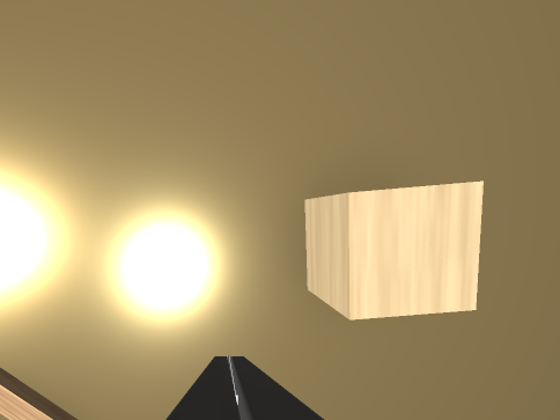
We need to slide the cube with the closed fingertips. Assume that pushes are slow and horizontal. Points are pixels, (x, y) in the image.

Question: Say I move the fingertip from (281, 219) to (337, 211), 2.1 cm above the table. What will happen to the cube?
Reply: It slides, and turns clockwise by about 25° (seen from above).
